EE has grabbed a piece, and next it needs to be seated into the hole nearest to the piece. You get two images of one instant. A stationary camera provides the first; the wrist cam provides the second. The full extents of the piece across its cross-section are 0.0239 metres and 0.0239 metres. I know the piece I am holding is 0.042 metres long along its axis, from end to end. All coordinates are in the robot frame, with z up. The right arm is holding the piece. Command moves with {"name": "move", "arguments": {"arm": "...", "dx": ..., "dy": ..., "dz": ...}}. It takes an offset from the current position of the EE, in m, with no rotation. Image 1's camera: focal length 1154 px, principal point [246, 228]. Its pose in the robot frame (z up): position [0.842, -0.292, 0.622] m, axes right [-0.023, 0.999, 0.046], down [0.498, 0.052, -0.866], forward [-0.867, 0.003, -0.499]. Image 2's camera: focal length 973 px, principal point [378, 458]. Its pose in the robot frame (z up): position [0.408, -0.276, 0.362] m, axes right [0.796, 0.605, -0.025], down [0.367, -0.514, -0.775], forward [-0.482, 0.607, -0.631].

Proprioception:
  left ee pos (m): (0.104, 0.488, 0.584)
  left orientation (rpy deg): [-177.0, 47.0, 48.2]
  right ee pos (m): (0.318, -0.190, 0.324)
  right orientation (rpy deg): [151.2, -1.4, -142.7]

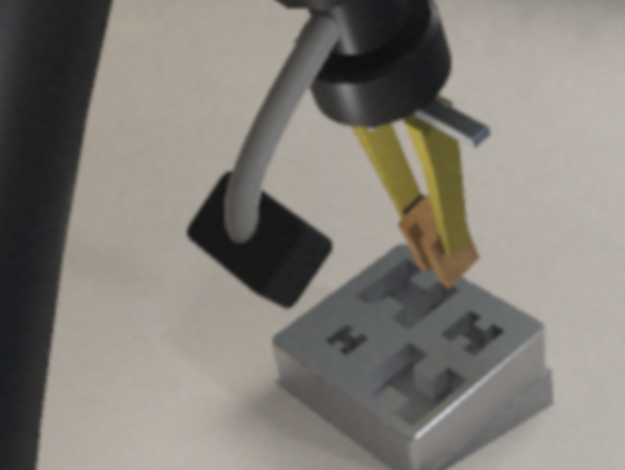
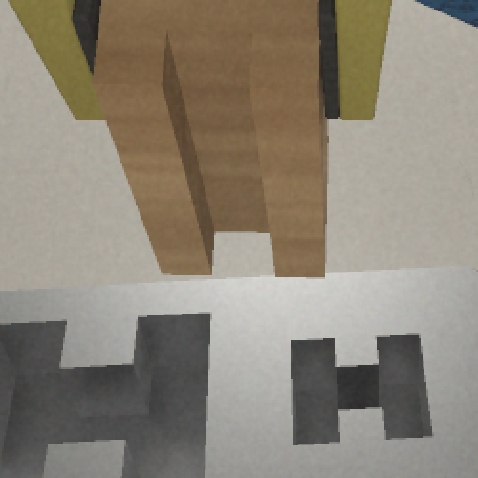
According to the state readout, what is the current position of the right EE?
(0.318, -0.190, 0.324)
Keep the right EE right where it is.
{"name": "move", "arguments": {"arm": "right", "dx": 0.000, "dy": 0.000, "dz": 0.000}}
